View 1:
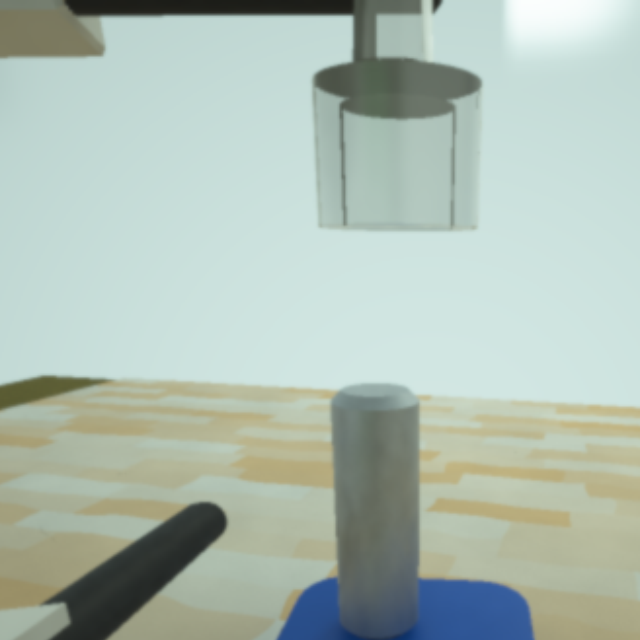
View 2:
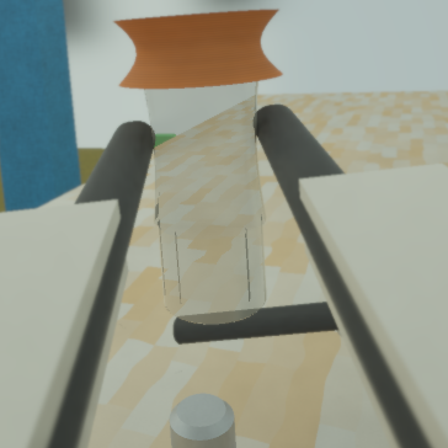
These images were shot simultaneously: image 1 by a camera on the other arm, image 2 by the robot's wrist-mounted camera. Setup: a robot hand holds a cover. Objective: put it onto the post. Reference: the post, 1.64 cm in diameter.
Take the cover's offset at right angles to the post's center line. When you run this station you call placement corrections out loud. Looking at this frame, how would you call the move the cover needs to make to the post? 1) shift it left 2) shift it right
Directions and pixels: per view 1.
1
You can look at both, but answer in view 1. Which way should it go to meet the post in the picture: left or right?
Left
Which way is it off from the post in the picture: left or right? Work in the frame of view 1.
Right
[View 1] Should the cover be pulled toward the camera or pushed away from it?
pushed
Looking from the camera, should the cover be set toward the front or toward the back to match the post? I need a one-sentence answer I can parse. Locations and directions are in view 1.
It should be set toward the back.
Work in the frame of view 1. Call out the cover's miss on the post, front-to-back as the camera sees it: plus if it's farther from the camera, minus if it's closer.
-5.1 mm
